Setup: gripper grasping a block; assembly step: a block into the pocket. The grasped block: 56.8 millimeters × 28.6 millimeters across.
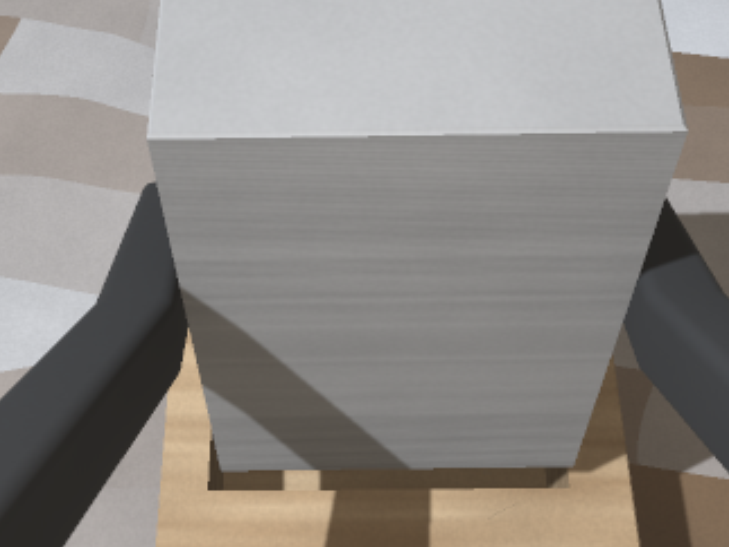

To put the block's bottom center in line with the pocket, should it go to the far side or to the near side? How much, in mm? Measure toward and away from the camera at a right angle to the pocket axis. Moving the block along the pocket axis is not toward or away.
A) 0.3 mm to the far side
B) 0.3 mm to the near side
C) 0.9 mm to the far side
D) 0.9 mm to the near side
C
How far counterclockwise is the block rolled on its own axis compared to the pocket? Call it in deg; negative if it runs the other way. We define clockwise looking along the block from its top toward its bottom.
0
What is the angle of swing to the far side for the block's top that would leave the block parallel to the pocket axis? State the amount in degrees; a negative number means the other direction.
0
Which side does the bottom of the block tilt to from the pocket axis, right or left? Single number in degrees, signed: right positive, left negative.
0
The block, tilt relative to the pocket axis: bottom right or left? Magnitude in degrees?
0°
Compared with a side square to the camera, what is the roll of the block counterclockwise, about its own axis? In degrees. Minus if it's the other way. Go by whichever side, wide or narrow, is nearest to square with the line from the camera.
4
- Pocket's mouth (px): [385, 402]
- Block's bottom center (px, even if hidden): [393, 390]
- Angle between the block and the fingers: 63°
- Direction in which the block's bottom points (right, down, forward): [0.02, 0.57, 0.82]
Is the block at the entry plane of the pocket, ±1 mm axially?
No
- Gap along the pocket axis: 6.5 mm
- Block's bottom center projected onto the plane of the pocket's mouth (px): [393, 407]
